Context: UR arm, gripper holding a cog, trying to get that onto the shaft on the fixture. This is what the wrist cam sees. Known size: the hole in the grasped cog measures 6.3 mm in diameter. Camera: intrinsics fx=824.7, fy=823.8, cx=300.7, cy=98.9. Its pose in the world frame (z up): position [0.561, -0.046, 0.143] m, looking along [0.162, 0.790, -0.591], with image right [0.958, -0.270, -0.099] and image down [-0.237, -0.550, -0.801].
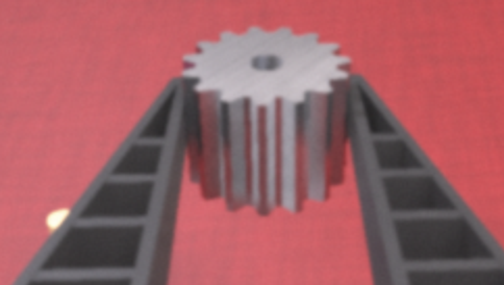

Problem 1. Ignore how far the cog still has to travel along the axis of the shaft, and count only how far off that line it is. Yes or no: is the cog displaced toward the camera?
No

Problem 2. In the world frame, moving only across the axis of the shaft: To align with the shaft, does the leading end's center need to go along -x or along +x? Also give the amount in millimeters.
37.9 mm -x

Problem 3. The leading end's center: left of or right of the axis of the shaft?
right

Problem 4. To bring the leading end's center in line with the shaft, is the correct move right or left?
left

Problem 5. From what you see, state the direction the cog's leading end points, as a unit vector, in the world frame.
[-0.13, -0.08, -0.99]

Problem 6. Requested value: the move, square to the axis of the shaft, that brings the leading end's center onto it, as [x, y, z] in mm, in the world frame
[-37.9, -5.3, 6.0]

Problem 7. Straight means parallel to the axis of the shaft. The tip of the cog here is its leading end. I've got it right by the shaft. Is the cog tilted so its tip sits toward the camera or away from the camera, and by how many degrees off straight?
Tip away from the camera, 2.4°

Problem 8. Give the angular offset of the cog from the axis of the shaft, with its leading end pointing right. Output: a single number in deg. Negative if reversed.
0.1
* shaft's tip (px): (62, 218)
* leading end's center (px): (267, 167)
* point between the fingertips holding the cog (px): (267, 93)
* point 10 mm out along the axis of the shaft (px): (54, 170)
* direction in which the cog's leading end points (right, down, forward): [-0.01, 0.87, 0.50]
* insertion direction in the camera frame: [0.00, 0.89, 0.46]

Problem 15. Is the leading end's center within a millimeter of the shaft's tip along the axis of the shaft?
yes
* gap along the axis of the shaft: 0.8 mm
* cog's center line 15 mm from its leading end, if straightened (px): (266, 98)
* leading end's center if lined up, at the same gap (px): (61, 215)
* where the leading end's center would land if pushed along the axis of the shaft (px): (267, 171)
